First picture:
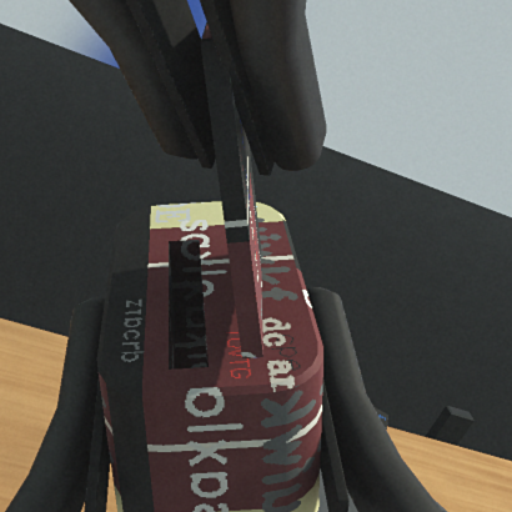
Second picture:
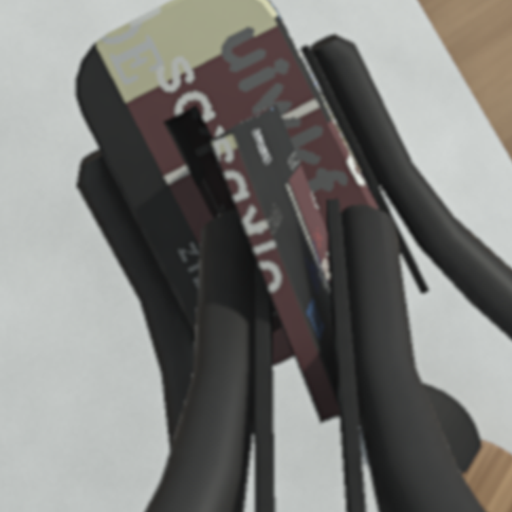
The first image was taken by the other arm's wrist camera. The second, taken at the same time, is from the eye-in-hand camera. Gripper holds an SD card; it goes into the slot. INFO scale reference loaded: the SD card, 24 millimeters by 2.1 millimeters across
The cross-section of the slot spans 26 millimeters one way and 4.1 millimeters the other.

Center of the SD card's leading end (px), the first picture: (252, 295)
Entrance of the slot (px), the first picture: (185, 295)
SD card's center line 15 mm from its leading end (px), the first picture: (238, 174)
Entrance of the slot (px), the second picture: (234, 219)
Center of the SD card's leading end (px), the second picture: (308, 211)
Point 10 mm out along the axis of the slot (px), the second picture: (230, 238)
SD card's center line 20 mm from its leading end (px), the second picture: (291, 247)
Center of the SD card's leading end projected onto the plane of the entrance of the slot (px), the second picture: (308, 209)
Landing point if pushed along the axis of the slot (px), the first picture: (253, 305)

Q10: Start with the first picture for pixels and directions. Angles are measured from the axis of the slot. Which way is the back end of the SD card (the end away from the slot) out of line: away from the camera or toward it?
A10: Away from the camera

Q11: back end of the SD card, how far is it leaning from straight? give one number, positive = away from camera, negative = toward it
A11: +4°

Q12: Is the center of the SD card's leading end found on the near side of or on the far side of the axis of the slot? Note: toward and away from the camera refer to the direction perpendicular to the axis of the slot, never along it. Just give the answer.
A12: Near side

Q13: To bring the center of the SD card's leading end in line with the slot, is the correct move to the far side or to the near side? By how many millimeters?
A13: 2 mm to the far side

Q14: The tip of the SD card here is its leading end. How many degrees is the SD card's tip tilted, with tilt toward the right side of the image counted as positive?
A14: 5°

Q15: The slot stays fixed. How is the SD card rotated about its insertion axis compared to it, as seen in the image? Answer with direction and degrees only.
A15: clockwise 6 degrees

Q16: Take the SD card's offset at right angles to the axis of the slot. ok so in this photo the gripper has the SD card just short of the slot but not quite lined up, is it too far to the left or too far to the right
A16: too far to the right

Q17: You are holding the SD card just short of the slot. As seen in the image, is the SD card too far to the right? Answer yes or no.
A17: Yes

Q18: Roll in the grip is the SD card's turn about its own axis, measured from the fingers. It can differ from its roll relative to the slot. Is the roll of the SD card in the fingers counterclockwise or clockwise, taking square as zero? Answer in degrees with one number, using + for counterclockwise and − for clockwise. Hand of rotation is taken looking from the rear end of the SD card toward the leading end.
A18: +19
